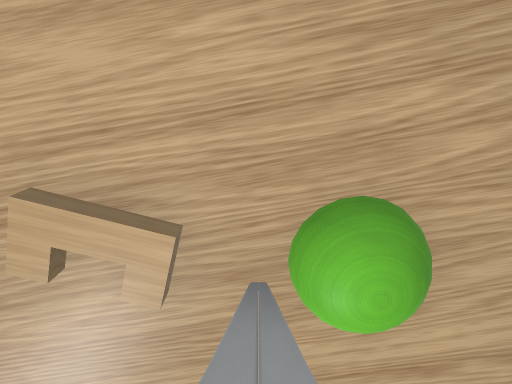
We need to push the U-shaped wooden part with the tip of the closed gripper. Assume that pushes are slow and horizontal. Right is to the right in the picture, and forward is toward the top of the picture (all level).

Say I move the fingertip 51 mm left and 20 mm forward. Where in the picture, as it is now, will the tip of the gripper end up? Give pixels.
[155, 249]

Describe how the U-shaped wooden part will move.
It slides along with almost no turn.
